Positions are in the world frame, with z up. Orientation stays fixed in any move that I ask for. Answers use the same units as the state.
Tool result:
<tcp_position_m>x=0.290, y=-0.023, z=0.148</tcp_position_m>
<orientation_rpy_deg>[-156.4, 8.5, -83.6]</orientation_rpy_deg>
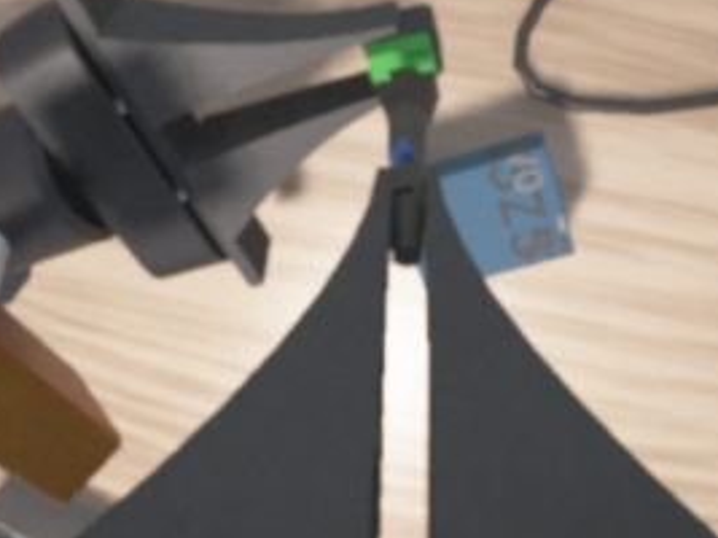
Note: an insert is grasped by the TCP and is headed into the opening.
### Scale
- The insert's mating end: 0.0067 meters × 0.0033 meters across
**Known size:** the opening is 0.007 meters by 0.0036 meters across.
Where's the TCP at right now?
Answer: x=0.290, y=-0.023, z=0.148
